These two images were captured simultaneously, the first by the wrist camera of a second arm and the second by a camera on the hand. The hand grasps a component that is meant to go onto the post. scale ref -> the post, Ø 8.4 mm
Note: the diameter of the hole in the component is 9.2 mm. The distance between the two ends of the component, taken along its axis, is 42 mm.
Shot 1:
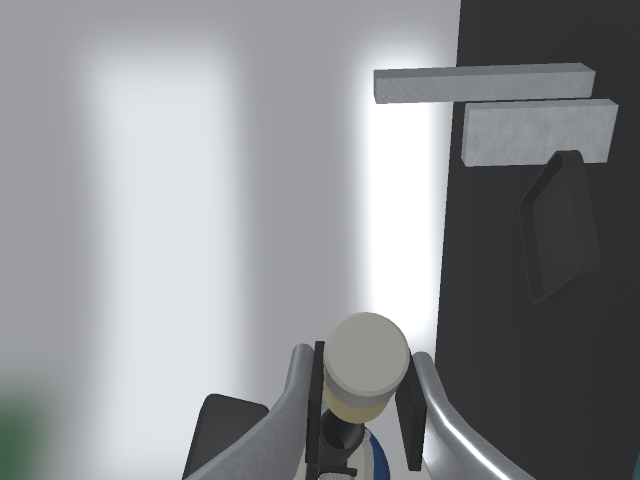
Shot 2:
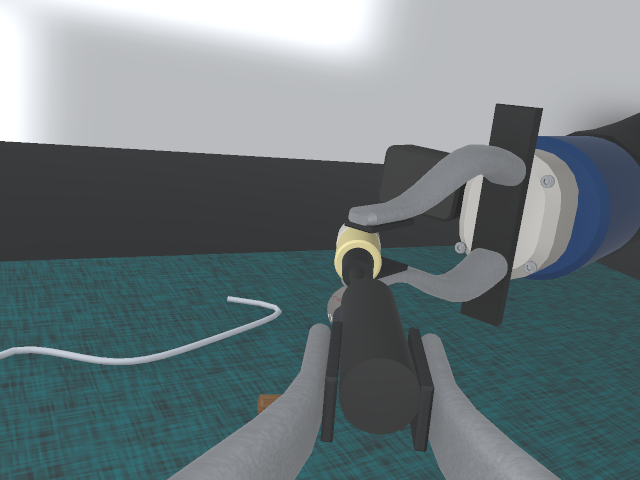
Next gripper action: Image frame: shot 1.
Tilt the component's tail end 4° right, pivoting on its leading end. Move the component 1.5 mm right and 2.1 mm up in the image. Then slide it straight on.
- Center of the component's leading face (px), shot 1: (341, 428)
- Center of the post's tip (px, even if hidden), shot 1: (351, 407)
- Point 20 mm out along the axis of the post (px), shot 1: (347, 422)
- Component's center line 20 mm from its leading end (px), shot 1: (333, 441)
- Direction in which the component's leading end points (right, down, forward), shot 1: [0.07, -0.46, -0.88]
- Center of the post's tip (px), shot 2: (357, 284)
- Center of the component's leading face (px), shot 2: (367, 303)
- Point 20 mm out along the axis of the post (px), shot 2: (356, 316)
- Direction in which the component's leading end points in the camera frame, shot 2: [0.04, -0.19, 0.98]
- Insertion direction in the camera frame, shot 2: [0.07, -0.25, 0.96]
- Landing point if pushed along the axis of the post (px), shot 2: (367, 279)
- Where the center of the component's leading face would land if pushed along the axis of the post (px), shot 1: (344, 417)
